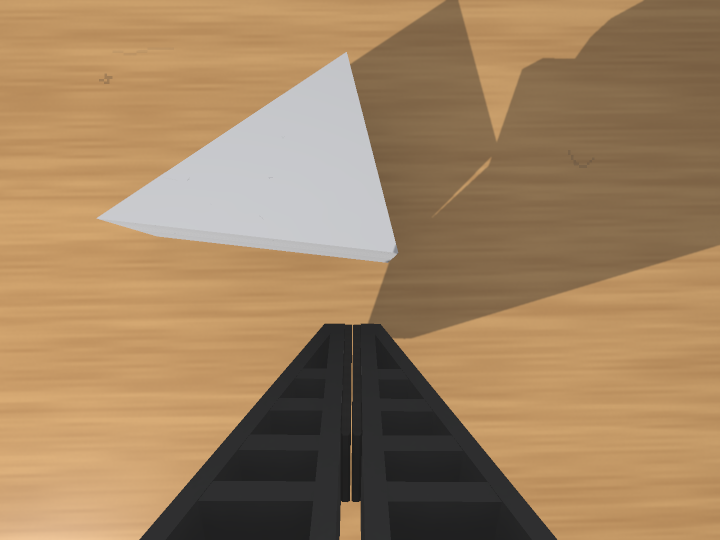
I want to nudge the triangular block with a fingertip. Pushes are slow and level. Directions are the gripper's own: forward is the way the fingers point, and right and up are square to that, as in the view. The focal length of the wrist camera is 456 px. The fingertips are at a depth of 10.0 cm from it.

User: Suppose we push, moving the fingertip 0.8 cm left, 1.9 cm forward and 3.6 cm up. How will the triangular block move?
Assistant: It slides, and turns counterclockwise by about 35° (seen from above).

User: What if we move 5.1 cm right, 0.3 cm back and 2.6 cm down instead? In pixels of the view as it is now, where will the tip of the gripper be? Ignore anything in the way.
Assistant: (566, 453)

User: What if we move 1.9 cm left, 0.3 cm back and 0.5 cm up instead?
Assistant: (260, 341)

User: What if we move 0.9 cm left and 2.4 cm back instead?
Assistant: (298, 432)
